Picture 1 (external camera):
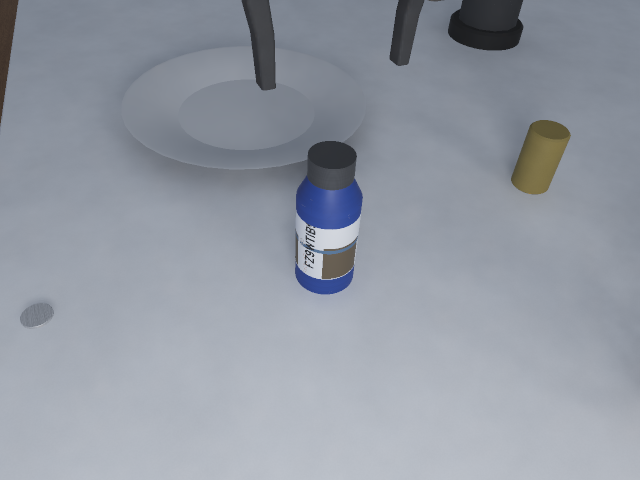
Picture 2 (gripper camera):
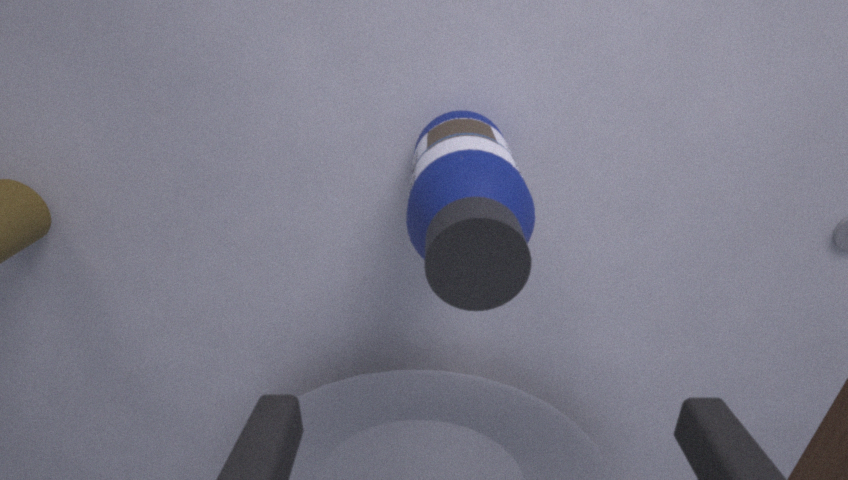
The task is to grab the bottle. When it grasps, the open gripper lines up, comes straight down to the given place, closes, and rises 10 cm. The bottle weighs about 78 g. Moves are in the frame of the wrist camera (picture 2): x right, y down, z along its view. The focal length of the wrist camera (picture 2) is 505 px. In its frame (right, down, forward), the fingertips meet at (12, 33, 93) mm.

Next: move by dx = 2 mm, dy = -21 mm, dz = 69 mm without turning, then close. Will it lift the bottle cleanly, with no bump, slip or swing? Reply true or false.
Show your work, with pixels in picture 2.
Open fingertips: (359, 277) and (575, 277)
Their height above the table: 74 mm
Way in: clear.
The fingers overlap it by 24 mm from their tips.
They meet a corner or a slope.
That's too steep for friction to hold.
Answer: false

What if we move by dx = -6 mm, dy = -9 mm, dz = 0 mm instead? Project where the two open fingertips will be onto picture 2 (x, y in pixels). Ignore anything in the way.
(269, 369) and (645, 371)
